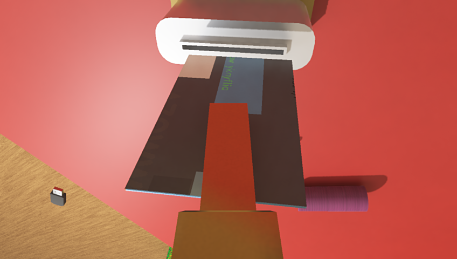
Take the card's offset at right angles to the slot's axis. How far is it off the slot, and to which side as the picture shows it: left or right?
5 mm to the right

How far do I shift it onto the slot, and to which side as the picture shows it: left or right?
5 mm to the left

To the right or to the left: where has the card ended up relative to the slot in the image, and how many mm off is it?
To the right, 5 mm
